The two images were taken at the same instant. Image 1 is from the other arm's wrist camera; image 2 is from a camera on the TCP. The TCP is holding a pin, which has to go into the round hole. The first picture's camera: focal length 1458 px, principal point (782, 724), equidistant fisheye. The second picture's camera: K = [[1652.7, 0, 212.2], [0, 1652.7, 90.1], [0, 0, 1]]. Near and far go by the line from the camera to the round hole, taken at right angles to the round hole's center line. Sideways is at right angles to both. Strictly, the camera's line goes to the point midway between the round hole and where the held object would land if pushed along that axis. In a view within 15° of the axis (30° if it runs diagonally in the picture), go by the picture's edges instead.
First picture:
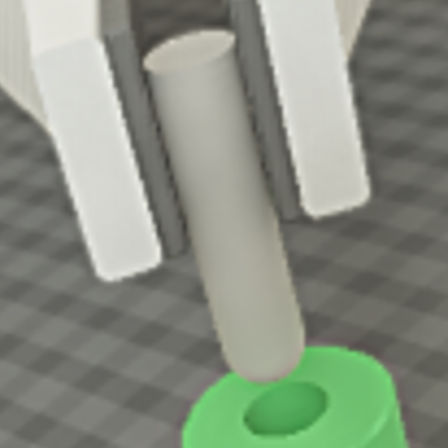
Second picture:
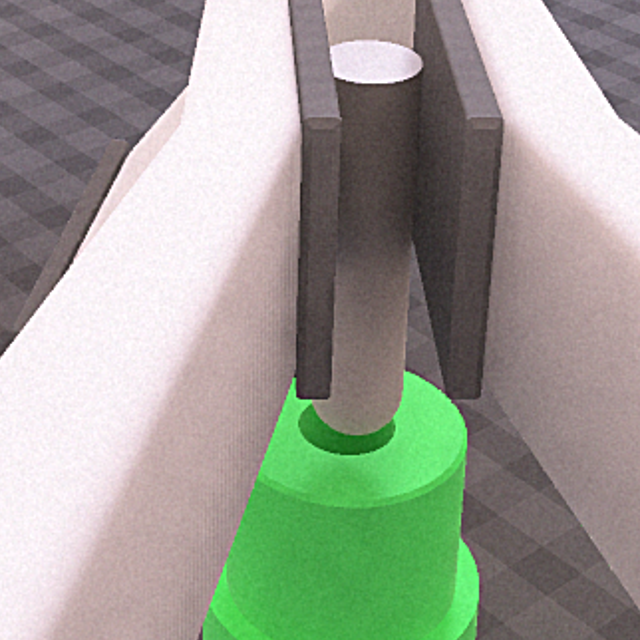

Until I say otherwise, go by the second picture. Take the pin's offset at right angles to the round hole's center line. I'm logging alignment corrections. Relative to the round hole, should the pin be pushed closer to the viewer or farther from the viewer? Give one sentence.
It should be pushed farther from the viewer.

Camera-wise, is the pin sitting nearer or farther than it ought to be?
nearer

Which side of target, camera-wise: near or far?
Near.
